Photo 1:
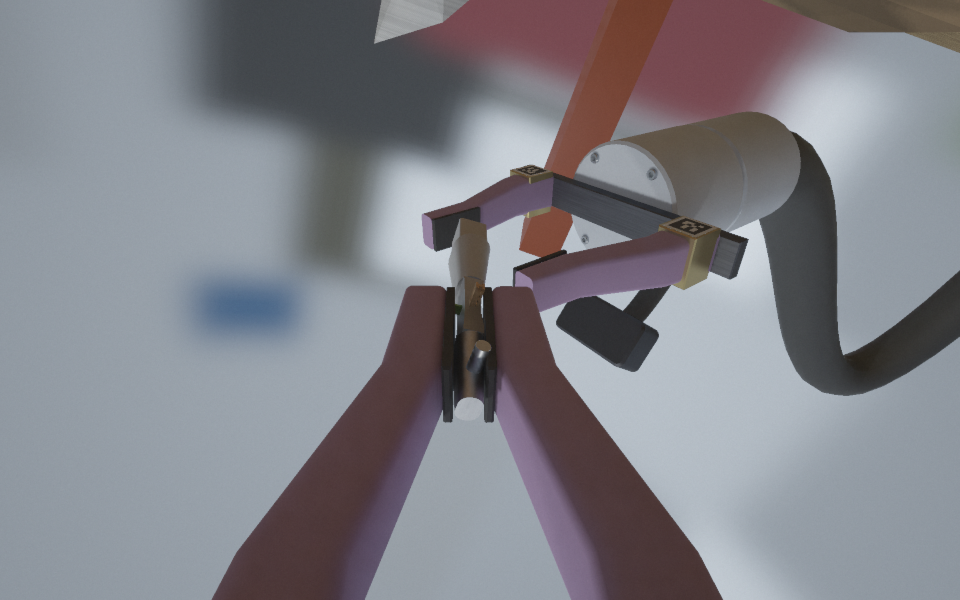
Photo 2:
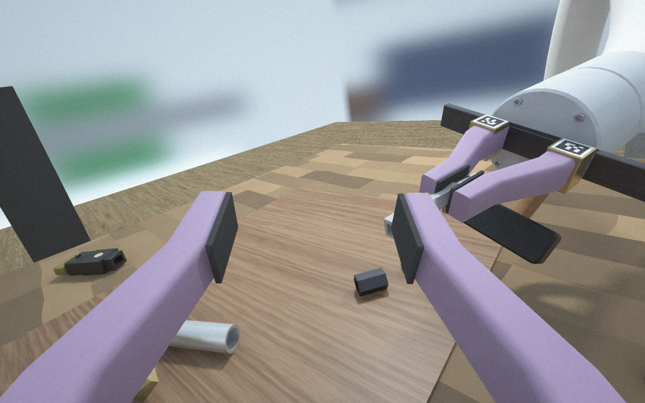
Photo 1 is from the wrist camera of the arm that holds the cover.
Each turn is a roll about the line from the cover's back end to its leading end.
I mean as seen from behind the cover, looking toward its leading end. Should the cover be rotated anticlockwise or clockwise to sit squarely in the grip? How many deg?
16° anticlockwise
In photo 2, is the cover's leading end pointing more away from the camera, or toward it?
toward
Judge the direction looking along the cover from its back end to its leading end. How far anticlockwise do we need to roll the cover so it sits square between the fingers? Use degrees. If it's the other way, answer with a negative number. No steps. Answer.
16
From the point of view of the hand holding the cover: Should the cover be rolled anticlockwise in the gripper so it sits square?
yes
